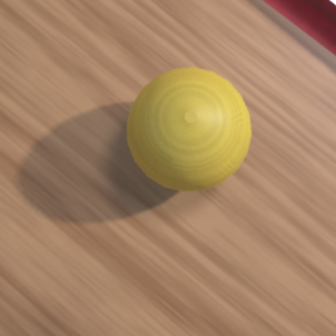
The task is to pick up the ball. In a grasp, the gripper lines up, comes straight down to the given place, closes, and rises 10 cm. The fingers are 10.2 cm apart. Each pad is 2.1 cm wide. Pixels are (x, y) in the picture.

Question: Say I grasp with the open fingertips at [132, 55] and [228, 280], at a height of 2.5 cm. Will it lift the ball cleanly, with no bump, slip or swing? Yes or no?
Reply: Yes
